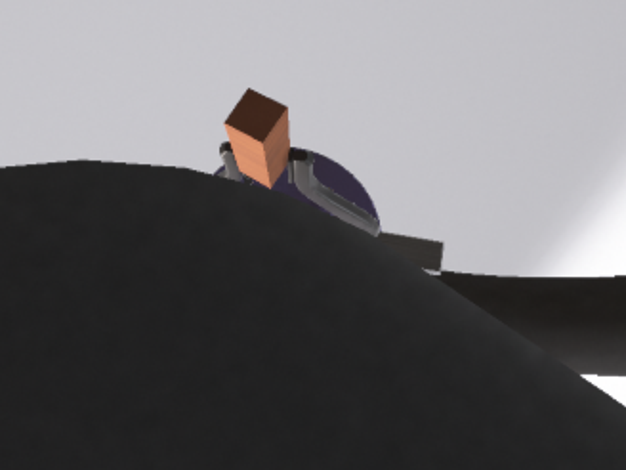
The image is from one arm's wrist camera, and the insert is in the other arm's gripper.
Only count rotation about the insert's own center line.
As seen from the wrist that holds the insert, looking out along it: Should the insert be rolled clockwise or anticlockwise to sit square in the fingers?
clockwise

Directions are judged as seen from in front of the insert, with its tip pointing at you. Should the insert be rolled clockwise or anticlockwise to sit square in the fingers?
anticlockwise

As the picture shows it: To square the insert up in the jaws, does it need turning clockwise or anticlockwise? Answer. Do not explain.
anticlockwise

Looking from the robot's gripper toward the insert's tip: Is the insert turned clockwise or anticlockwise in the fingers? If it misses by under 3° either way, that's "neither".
anticlockwise
